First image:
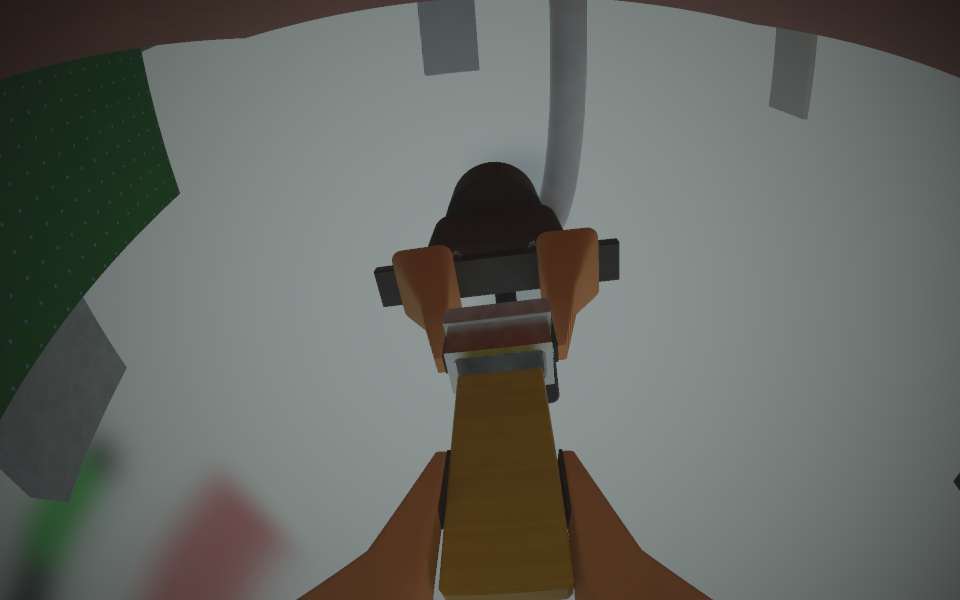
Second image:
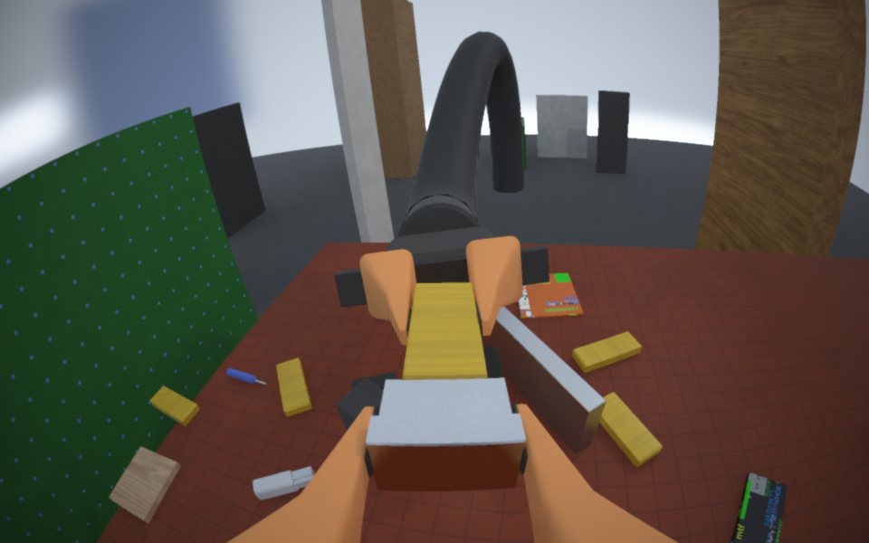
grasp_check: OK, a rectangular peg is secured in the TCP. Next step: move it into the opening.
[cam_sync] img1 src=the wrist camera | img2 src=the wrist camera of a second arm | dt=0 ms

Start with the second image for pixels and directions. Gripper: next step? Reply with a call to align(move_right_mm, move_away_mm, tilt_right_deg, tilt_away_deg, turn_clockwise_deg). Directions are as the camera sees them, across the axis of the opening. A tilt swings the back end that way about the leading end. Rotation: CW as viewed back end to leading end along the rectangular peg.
align(0.0, 0.2, 0, 0, 0)
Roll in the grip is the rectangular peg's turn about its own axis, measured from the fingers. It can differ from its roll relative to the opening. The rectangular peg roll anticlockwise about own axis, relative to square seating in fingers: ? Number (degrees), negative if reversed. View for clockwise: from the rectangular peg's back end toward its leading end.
6
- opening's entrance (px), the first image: (500, 369)
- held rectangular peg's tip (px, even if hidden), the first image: (501, 380)
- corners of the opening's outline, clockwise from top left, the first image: (454, 360), (543, 351), (545, 378), (460, 386)
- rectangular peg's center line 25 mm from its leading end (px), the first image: (503, 445)
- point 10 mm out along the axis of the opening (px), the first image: (501, 391)
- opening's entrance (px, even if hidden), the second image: (445, 401)
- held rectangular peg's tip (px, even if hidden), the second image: (445, 389)
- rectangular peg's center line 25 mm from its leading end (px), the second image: (444, 341)
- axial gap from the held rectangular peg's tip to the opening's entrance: 4.8 mm
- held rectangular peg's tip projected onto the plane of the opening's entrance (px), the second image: (445, 400)
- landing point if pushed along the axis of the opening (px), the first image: (500, 370)
